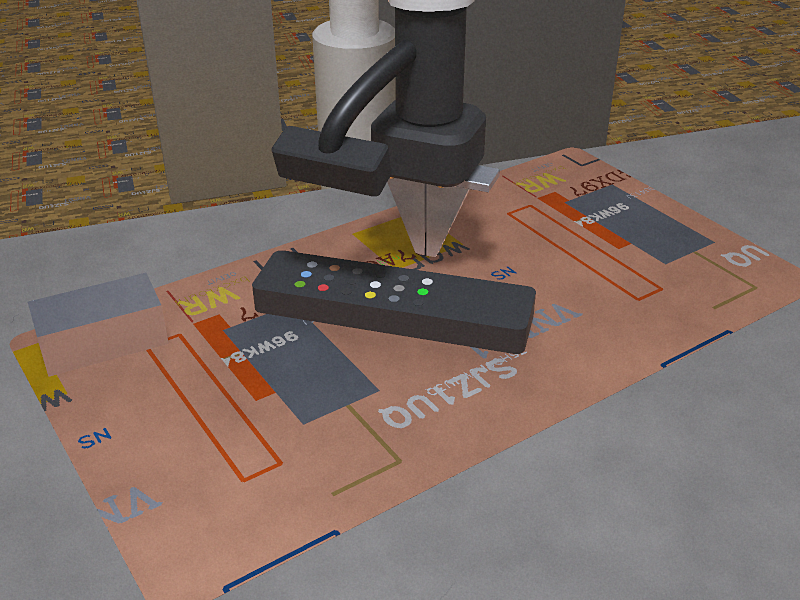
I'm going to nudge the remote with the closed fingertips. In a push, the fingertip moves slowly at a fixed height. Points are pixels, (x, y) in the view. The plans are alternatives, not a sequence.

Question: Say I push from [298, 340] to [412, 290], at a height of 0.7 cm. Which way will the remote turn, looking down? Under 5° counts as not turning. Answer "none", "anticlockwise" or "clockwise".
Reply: clockwise

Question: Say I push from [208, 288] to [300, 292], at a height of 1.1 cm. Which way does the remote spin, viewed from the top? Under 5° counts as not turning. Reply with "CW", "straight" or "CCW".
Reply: straight

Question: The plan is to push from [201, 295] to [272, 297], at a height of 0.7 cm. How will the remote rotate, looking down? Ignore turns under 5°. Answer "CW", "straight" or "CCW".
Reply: straight
